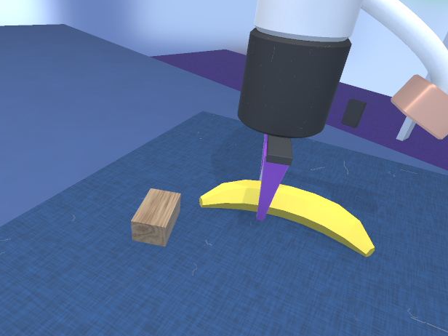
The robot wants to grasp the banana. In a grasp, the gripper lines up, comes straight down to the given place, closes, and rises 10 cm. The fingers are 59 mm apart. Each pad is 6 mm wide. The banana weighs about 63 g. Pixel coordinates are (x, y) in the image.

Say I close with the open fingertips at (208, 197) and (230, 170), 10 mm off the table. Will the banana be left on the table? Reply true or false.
true
